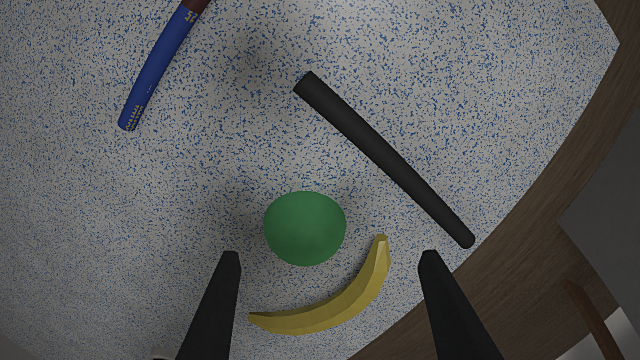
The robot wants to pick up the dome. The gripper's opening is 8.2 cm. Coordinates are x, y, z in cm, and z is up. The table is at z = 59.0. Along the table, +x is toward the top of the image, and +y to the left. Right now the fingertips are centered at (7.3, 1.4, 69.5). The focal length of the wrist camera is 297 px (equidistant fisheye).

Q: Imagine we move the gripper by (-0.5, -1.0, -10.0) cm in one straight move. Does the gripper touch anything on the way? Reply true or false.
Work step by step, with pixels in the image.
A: Path of the gripper's tip: (331, 262) to (336, 163)
Height above the table: 10.5 cm to 0.5 cm
After 8.9 cm, a finger hits the plastic rod at (400, 174).
Answer: true

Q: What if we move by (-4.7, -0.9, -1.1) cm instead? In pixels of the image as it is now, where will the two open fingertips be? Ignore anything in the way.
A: (272, 301) and (411, 298)

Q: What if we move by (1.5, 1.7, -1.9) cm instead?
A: (207, 209) and (381, 211)

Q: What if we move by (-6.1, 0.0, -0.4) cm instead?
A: (260, 323) and (395, 321)

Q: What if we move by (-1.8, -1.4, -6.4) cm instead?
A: (284, 207) and (407, 207)

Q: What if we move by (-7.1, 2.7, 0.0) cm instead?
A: (220, 333) and (350, 337)

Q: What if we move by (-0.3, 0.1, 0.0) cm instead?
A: (239, 265) and (416, 264)

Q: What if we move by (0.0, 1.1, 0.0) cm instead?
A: (215, 259) and (396, 261)
